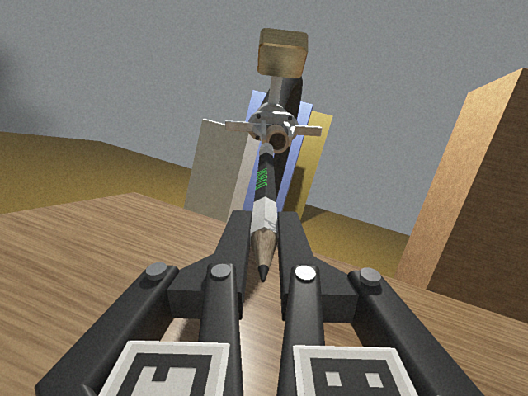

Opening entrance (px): [277, 141]
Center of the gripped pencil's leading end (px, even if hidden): [266, 149]
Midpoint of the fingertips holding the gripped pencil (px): [264, 221]
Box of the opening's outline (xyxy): [269, 133, 286, 150]
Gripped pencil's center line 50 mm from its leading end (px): [265, 168]
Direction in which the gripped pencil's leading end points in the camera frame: [0.01, -0.42, 0.91]
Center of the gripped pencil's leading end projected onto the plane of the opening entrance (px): [266, 147]

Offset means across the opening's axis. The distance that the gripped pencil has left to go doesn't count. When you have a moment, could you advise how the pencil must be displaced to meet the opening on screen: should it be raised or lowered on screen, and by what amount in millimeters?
Raised, 4.5 mm

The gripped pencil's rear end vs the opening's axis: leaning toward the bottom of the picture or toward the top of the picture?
Down

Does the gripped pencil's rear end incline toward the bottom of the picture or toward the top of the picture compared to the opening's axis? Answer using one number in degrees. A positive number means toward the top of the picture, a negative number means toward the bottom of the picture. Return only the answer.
-2

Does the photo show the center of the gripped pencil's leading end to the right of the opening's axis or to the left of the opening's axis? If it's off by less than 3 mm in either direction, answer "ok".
Left
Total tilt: 2°
